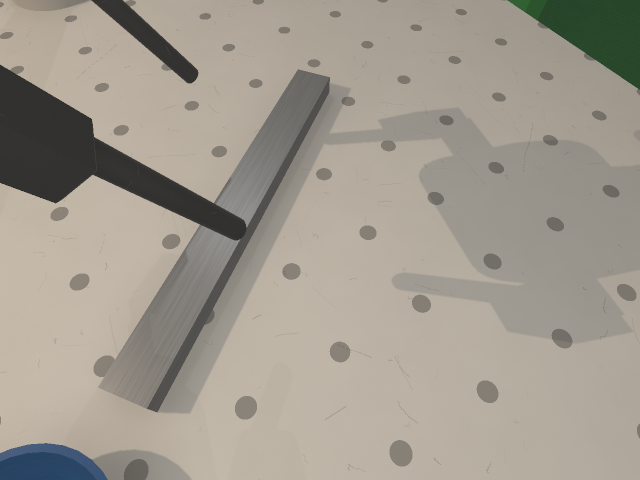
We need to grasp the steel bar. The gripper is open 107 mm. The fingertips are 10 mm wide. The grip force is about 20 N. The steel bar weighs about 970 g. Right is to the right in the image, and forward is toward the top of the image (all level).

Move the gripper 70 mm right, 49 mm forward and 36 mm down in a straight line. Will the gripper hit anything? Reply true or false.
false
